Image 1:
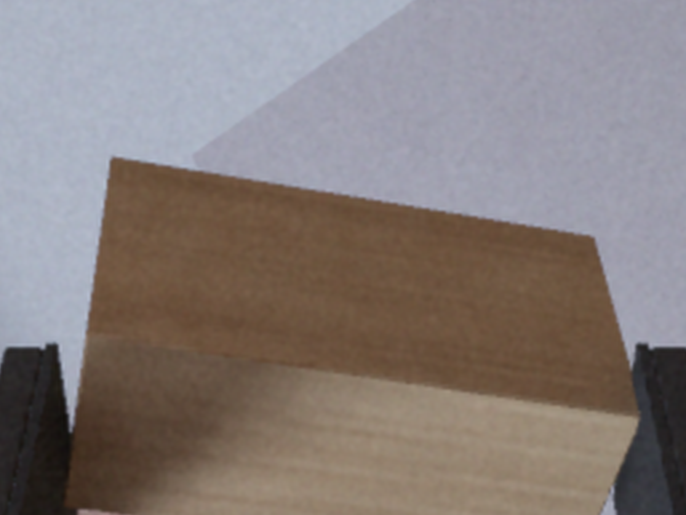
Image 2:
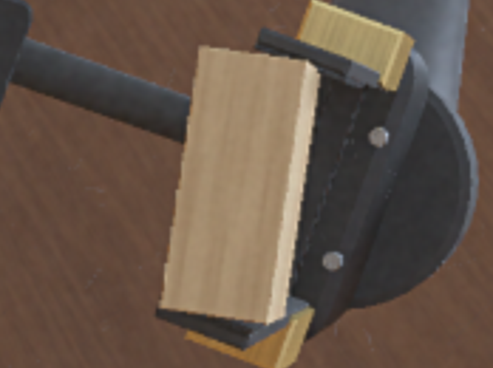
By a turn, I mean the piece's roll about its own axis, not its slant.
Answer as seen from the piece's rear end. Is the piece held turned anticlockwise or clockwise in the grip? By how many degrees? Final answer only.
Clockwise, 12 degrees

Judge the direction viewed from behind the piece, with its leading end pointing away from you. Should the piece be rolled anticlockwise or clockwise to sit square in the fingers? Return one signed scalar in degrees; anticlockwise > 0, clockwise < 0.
12

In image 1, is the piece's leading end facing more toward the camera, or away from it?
Away

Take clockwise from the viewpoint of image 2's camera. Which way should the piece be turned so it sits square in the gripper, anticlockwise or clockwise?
Clockwise
